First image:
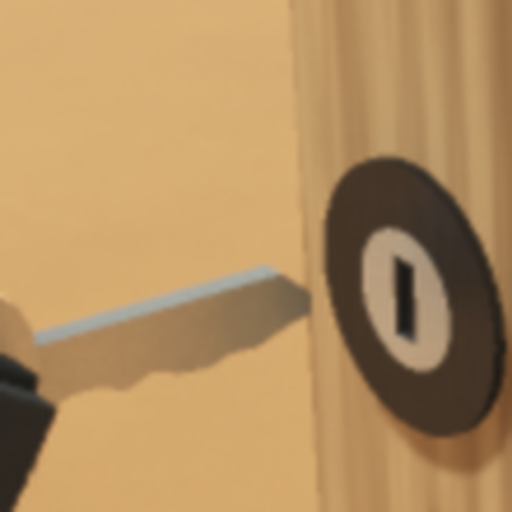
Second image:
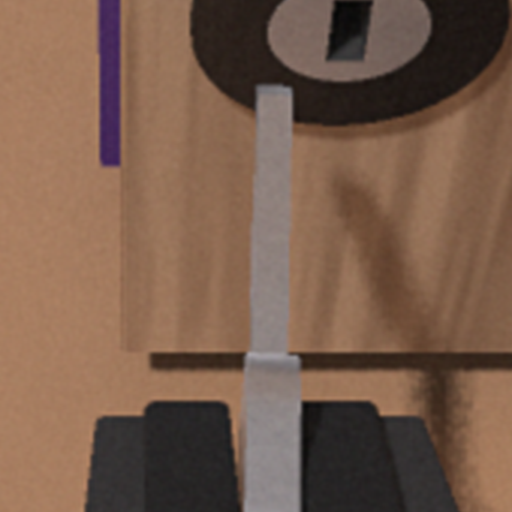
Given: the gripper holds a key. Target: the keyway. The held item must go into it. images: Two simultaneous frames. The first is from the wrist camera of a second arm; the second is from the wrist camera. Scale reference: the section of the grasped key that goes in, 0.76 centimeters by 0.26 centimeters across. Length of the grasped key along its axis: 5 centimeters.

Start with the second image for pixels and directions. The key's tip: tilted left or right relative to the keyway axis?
right
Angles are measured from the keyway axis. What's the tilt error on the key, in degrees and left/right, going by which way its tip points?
3.2° right
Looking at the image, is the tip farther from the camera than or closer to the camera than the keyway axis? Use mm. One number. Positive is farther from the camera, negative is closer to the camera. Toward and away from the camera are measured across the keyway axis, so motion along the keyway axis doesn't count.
-0.8
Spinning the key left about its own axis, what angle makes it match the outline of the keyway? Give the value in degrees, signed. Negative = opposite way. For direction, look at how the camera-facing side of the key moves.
0.0
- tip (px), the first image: (303, 297)
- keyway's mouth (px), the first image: (405, 300)
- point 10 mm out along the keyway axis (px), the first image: (316, 330)
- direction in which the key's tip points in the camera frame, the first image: [0.87, -0.28, 0.41]
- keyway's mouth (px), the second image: (349, 30)
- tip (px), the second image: (273, 94)
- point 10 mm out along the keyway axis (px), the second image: (356, 125)
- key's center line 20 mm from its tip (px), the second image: (268, 300)
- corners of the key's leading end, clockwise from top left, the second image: (258, 85), (290, 86), (288, 104), (256, 102)
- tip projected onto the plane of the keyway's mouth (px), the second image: (270, 29)
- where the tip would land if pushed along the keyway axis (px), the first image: (363, 277)
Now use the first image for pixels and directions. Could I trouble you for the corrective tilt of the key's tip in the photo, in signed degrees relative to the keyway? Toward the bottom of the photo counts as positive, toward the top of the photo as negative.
-1.6°
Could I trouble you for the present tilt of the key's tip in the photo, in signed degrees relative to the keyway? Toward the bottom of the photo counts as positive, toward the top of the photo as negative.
+1.6°
